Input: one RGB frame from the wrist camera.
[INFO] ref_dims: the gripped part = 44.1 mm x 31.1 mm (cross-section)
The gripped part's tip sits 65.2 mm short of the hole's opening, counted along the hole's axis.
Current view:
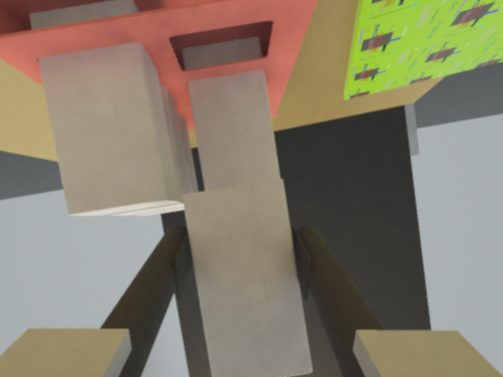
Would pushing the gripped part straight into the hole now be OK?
No. Tilt the gripped part's rear end 2° away from the viewer, pivoting on its tip. Move the gripped part 0.006 m to the right and 0.002 m away from the viewer. Then guide it straight in.
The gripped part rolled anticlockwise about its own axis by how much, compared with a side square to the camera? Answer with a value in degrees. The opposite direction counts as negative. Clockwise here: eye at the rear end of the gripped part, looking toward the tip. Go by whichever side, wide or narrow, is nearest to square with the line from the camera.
1
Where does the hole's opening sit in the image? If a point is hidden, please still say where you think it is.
[223, 50]
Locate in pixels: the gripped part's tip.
[233, 190]
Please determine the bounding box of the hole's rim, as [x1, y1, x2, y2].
[167, 21, 274, 73]
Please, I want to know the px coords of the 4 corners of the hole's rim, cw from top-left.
[167, 38], [274, 21], [267, 59], [182, 73]
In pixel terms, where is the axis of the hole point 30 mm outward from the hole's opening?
[233, 115]
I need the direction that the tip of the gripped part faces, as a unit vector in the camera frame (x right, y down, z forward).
[-0.16, -0.99, -0.03]
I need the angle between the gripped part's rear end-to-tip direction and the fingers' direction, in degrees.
71°
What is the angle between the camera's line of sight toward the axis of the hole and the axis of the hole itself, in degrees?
63°
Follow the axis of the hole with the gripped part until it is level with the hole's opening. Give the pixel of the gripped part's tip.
[210, 50]
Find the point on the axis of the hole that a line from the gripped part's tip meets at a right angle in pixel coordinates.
[245, 189]
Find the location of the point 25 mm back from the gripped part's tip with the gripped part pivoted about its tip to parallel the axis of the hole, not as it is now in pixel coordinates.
[241, 242]
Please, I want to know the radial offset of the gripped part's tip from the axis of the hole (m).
0.006 m
